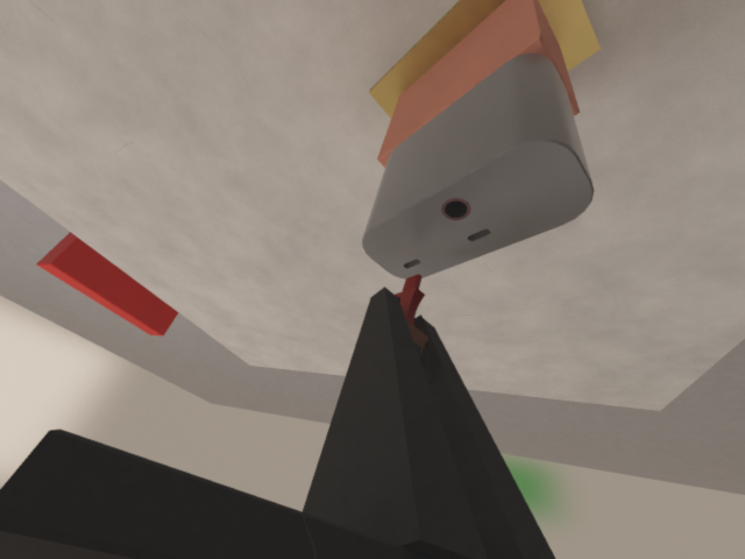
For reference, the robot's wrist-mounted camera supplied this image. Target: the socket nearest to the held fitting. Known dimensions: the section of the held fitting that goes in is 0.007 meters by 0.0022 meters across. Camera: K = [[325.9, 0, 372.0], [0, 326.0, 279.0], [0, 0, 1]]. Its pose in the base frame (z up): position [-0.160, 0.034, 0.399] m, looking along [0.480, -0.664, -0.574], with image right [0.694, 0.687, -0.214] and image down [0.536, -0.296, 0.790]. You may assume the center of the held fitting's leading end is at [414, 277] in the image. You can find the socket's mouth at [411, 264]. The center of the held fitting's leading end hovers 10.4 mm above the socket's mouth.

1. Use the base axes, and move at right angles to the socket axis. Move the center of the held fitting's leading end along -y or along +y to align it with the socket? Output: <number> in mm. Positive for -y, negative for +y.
+5
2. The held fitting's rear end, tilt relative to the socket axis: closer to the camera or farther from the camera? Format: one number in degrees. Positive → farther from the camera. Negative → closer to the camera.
+1
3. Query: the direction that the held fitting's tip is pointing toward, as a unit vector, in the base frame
[0.06, 0.08, -1.00]
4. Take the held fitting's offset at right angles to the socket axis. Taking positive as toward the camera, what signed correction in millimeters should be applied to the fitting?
-5 mm
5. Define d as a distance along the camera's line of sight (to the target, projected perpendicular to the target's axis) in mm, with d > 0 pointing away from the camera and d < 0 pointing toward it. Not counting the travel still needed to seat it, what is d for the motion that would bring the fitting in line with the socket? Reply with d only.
5
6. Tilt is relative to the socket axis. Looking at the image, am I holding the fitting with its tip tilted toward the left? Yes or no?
No
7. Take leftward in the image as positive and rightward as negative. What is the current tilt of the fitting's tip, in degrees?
-5°
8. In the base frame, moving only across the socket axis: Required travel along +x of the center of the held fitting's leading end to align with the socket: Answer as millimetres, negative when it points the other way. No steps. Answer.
+3
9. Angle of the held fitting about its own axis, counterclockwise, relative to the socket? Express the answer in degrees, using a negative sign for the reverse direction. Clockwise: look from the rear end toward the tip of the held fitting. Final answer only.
+2
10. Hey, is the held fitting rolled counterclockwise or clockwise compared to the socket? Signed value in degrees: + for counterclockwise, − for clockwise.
+2
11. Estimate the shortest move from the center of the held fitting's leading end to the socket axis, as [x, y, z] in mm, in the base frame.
[2.5, -5.0, 0.0]
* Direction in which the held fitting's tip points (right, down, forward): [0.31, -0.78, 0.55]
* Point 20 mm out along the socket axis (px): [403, 307]
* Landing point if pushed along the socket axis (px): [417, 255]
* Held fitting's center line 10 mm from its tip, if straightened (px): [409, 301]
